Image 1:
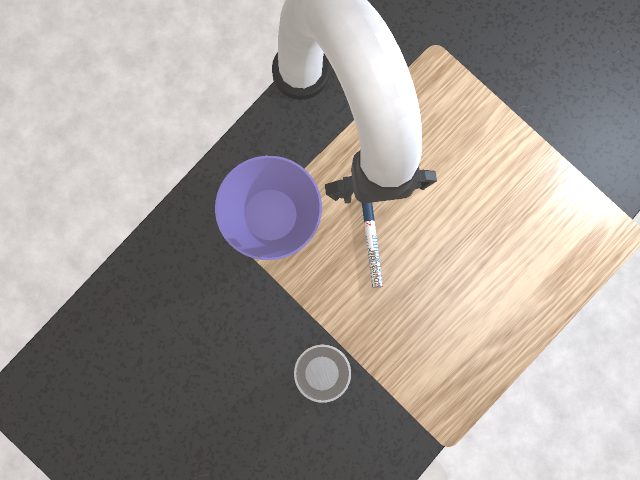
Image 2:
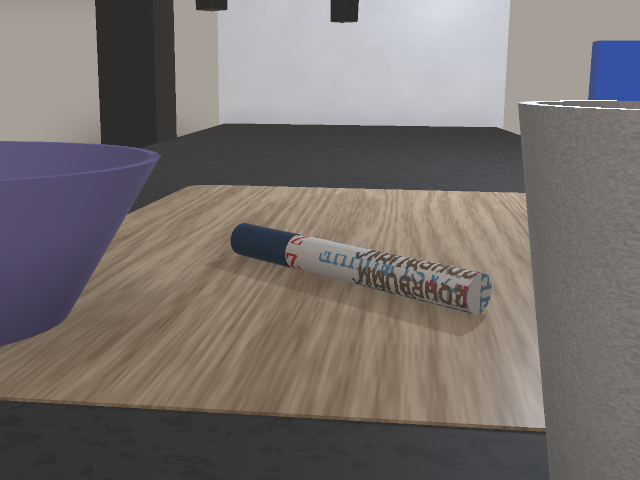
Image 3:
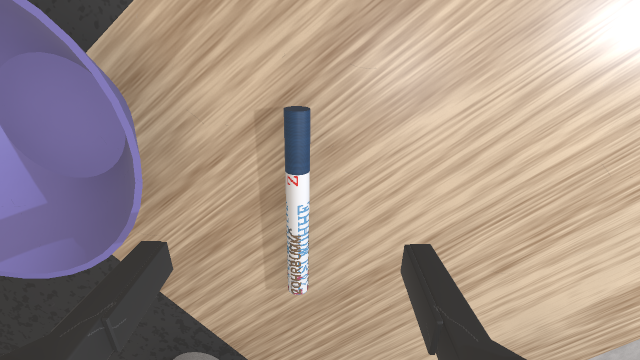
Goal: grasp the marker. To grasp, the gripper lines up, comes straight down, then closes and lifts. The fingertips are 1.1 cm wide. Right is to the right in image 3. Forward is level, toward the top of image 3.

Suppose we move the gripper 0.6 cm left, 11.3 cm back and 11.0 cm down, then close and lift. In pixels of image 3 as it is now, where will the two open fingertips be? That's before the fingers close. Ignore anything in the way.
(253, 280) and (345, 281)

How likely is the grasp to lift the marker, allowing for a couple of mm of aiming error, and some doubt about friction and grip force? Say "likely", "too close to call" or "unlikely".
likely
